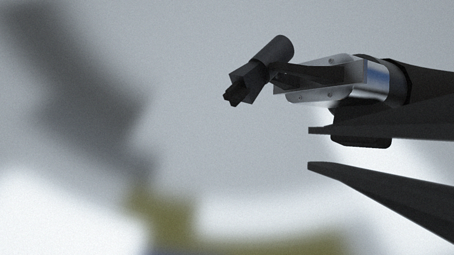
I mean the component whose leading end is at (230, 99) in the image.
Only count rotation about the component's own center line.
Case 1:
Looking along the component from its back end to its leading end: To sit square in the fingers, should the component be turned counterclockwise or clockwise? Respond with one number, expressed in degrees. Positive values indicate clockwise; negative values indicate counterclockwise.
20
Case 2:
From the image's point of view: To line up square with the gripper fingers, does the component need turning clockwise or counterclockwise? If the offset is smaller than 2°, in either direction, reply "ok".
Counterclockwise
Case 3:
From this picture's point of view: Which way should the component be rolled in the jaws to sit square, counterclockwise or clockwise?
Counterclockwise
